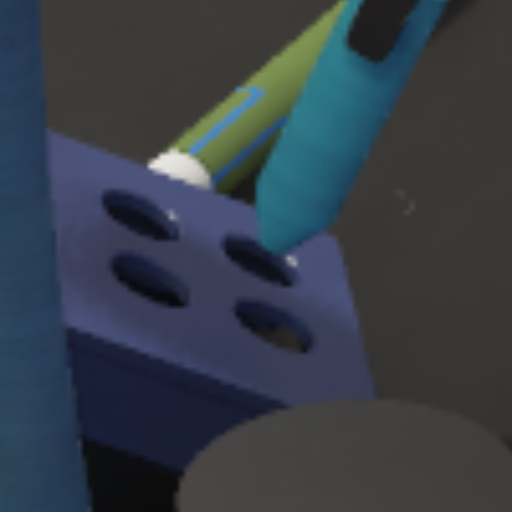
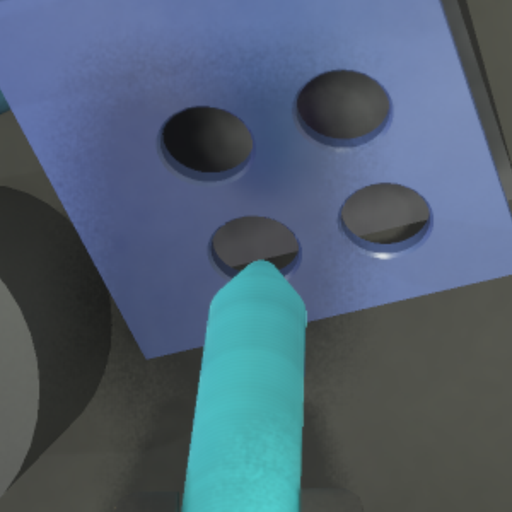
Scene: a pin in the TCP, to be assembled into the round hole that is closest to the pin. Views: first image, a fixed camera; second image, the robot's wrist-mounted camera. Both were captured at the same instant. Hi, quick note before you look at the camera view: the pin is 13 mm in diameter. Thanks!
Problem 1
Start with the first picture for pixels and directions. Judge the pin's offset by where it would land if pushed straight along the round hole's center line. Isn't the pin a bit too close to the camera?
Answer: No

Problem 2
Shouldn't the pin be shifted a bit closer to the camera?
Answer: Yes

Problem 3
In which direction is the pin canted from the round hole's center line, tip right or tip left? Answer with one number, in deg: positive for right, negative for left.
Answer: 1
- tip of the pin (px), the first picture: (272, 246)
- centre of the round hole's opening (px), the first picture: (275, 324)
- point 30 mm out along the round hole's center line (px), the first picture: (362, 160)
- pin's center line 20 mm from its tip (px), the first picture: (329, 134)
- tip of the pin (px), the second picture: (261, 272)
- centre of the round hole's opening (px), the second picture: (254, 252)
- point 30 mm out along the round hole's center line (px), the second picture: (232, 421)
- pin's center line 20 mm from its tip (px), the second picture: (251, 388)
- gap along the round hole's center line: 10 mm
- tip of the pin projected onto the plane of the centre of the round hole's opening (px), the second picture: (267, 222)
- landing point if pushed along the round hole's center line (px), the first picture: (243, 301)

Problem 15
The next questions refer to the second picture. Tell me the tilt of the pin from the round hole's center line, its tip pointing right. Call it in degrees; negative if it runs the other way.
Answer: -1
